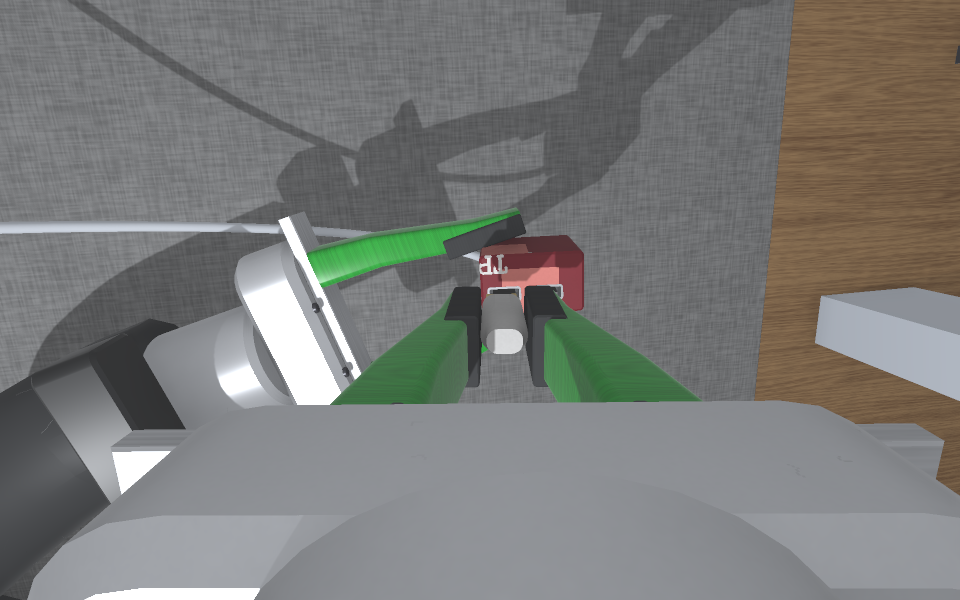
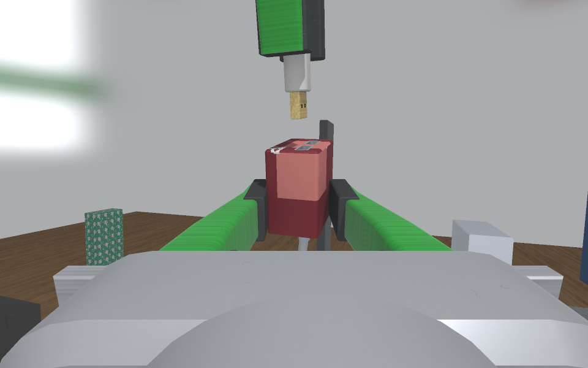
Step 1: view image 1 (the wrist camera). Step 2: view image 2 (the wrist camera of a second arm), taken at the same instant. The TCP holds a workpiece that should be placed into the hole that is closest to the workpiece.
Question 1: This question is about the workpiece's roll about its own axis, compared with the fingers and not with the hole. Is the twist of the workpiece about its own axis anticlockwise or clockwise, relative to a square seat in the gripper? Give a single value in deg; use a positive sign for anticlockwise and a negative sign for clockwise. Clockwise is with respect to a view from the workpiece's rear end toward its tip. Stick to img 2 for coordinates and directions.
0
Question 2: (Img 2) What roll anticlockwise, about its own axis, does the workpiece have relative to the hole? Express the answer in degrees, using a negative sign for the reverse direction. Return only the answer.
-2
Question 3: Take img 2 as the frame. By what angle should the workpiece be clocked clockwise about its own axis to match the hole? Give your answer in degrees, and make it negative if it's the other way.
-2
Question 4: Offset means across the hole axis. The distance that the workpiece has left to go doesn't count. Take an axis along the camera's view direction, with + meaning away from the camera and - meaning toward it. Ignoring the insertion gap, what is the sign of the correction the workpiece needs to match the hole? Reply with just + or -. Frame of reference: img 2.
+
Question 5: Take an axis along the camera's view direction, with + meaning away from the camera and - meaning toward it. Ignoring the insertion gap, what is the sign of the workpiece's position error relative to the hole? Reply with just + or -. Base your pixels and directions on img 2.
-
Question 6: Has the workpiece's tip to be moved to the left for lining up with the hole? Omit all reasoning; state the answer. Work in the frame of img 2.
no
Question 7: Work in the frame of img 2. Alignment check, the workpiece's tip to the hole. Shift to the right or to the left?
right
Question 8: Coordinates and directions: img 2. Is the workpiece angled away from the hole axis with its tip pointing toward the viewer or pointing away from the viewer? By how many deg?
toward, 1°
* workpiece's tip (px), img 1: (501, 299)
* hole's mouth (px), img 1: (504, 294)
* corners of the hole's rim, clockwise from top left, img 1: (489, 289), (518, 288), (519, 299), (490, 300)
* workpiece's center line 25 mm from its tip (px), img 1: (502, 316)
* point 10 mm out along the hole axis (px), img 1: (504, 301)
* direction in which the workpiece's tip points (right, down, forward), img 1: [0.02, -0.25, 0.97]
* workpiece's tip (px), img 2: (299, 118)
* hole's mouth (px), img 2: (304, 147)
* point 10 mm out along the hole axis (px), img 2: (304, 126)
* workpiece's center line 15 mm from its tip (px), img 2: (298, 84)
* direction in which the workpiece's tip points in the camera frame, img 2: [0.04, 0.97, 0.25]
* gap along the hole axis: 14 mm
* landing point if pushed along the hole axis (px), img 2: (299, 148)
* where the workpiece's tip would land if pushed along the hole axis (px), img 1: (500, 290)
